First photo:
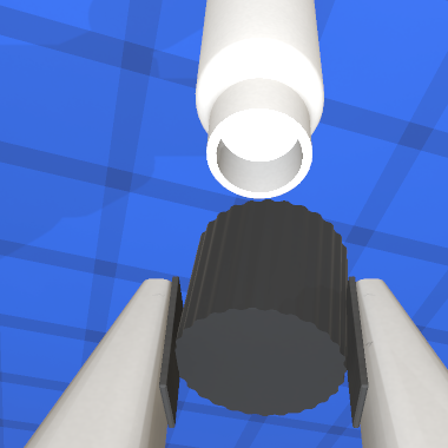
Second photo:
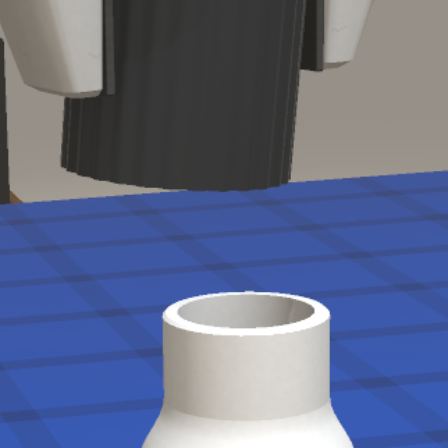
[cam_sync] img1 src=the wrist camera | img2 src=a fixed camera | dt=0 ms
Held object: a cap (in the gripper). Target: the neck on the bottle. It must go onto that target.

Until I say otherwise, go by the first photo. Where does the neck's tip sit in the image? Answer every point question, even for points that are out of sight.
(259, 157)
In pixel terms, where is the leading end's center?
(272, 260)
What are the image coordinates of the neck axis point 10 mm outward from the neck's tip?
(259, 196)
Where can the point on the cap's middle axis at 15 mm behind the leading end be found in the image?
(264, 327)
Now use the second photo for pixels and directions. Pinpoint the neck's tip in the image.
(245, 310)
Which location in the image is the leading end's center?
(174, 171)
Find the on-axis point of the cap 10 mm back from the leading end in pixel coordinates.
(181, 78)
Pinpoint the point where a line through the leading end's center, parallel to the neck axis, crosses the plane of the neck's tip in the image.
(176, 295)
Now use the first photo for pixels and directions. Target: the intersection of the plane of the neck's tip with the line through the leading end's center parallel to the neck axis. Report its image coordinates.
(271, 206)
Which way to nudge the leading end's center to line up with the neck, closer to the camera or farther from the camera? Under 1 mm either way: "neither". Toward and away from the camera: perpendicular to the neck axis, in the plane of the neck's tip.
closer
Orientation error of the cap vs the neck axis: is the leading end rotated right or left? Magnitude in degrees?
5 degrees right
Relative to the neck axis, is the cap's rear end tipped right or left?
left
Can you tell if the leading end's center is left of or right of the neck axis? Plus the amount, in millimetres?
2 mm right
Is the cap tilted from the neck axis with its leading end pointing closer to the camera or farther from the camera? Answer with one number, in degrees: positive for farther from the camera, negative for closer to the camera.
2
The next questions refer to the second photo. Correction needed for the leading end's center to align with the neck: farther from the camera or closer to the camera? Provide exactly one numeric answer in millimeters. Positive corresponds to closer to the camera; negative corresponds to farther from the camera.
7
